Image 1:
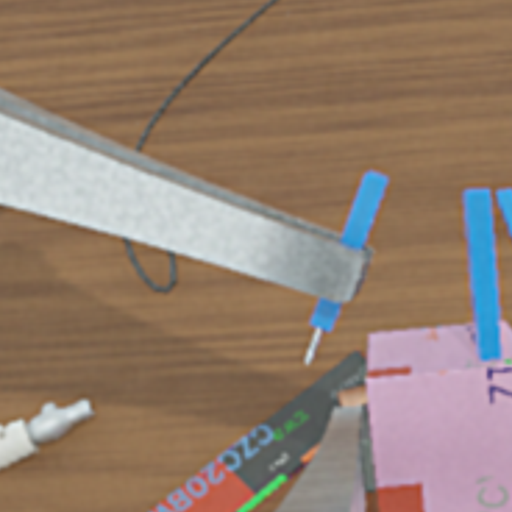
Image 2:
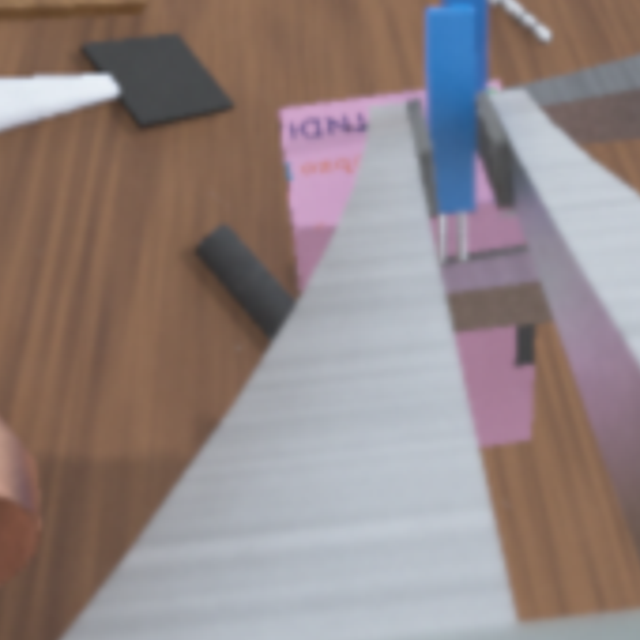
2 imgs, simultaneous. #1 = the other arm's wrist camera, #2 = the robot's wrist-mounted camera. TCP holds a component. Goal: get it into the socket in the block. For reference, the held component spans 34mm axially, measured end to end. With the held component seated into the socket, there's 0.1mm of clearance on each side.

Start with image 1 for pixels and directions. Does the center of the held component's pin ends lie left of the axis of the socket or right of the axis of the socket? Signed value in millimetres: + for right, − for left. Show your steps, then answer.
Tip at (308, 360), socket at (477, 336)
Gap along the axis ≈ 0.4 mm
Pushed straight in, it lands at (309, 362)
Its miss has a component of 169.8 px left
Scale that way ≈ 5.68 px/mm
Offset = 169.8 / 5.68 = 29.9 mm
Answer: -29.9

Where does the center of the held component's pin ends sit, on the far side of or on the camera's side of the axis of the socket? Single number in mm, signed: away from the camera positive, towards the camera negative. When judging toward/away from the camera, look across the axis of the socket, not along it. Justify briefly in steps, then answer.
Image 1: tip at (308, 360), socket at (477, 336)
Image 2: tip at (451, 260), socket at (358, 126)
Let g be the gap along the axis, d the offset away from image 1's camera, and s the offset to the right in image 1
s ≈ -29.9 mm
In image 1 it looks -2.0 mm out along the axis: 0.98 g + 0.21 d + 0.02 s = -2.0
In image 2 it looks 11.1 mm across the axis (right is positive): -1.0 d - 0.09 s = 11.1
Solving: g = 0.4 mm, d = -8.4 mm
Answer: -8.4

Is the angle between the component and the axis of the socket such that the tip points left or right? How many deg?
Left, 26 degrees

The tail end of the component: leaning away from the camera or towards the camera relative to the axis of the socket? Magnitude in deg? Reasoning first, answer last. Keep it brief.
If it were straight, the component would be seen about 77° from end-on
It's seen about 71° from end-on
Its tail end leans 77 - 71 = 6° towards the camera, so its tip points away from the camera
Answer: Towards, 6 degrees

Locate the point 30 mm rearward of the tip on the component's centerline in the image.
(369, 196)

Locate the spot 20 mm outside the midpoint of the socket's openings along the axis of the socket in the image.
(468, 226)

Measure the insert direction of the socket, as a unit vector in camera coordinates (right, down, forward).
[0.10, 0.98, 0.15]

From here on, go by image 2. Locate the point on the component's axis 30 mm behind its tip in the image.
(449, 36)

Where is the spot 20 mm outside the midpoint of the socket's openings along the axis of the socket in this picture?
(350, 19)

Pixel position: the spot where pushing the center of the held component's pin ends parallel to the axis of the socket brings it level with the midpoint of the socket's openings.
(451, 262)
